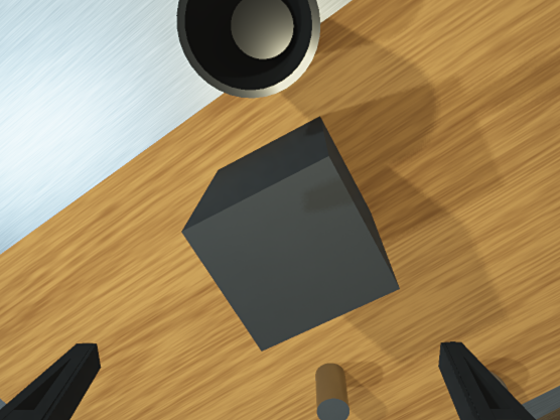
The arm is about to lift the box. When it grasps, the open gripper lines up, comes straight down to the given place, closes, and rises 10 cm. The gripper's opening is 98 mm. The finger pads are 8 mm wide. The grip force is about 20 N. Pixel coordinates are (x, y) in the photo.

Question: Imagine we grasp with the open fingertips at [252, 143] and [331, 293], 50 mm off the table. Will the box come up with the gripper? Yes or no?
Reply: Yes
